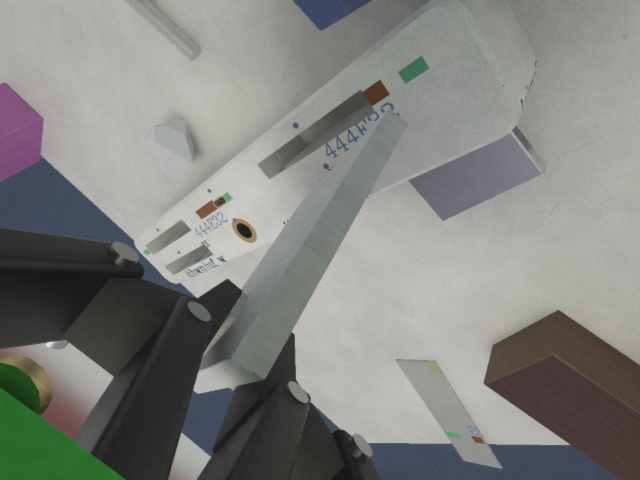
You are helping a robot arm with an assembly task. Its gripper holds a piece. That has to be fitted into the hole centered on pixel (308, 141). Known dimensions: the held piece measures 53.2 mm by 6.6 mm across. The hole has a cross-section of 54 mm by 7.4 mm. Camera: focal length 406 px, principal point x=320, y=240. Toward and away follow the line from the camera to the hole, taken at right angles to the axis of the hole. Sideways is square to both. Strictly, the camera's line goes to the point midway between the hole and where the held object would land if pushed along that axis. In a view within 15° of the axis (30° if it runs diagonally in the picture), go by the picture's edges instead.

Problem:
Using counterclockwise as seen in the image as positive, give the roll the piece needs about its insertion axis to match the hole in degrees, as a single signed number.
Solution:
-13
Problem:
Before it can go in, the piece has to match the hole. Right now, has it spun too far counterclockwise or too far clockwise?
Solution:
counterclockwise
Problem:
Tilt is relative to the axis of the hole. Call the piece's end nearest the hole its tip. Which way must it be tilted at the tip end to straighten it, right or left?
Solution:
right
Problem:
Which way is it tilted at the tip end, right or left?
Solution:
left
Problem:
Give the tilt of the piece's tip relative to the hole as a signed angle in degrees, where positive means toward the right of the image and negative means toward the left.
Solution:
-6°
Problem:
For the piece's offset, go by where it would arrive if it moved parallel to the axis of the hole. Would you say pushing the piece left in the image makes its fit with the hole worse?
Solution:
No
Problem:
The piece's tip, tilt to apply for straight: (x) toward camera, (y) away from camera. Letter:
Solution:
y
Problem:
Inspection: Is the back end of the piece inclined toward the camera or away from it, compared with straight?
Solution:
The back end is inclined 6° away from the camera.
